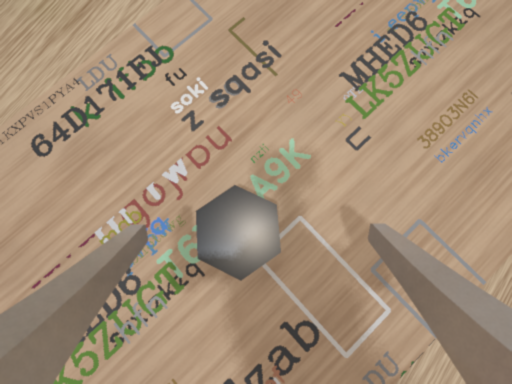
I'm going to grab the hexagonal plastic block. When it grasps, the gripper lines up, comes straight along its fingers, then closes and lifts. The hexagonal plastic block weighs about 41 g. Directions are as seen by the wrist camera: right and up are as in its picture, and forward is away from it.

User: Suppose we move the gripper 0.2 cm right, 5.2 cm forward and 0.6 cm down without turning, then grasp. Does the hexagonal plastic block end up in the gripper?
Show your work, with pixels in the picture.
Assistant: Open fingertips: (183, 229) and (336, 228)
Their height above the table: 1.0 cm
Way in: clear.
The fingers overlap it by 1.3 cm from their tips.
Width at the pads: 5.1 cm
Once gripped, the pads press on it head-on.
Weight: about 41 g
Center of mass: (238, 231)
The pads can hold that.
Answer: Yes.

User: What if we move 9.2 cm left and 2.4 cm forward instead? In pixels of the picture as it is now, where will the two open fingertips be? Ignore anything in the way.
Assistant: (0, 225) and (183, 224)

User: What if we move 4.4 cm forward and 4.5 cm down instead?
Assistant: (177, 291) and (337, 291)

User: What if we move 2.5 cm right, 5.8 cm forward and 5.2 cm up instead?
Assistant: (218, 142) and (366, 141)
